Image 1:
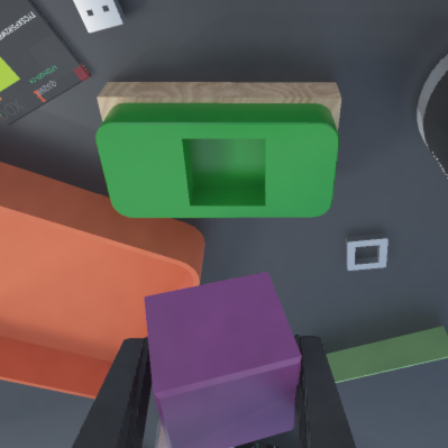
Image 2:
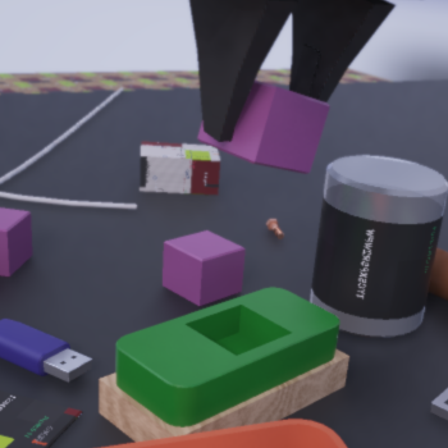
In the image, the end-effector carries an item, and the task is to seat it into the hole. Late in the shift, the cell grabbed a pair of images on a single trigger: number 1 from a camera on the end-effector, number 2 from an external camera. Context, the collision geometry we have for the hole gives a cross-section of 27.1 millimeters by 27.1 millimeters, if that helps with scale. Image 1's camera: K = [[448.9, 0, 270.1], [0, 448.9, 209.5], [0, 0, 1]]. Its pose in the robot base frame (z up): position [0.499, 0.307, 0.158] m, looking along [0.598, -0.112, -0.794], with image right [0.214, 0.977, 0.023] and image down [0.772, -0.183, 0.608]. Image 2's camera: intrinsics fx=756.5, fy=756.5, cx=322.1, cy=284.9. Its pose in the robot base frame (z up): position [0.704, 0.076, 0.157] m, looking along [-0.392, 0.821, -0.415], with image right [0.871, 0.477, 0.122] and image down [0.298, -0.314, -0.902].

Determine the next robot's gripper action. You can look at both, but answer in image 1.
Tilt the item's rear end 15° to the left, pivoting on its leading end. Then push it straight in.
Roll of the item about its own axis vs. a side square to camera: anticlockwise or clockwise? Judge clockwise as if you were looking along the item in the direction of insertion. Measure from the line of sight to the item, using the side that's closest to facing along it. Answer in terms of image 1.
clockwise
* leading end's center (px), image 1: (211, 320)
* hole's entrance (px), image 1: (226, 174)
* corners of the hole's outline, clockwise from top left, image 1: (181, 138), (266, 138), (265, 205), (189, 206)
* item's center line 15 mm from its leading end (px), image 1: (224, 377)
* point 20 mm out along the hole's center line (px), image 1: (222, 209)
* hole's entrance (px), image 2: (239, 328)
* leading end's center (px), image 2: (253, 158)
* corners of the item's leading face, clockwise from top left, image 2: (200, 141), (253, 153), (305, 174), (254, 163)
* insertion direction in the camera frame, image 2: [-0.12, 0.90, 0.41]
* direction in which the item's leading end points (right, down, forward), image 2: [-0.30, 0.93, 0.22]
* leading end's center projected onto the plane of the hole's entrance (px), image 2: (239, 328)
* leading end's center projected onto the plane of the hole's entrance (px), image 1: (226, 173)
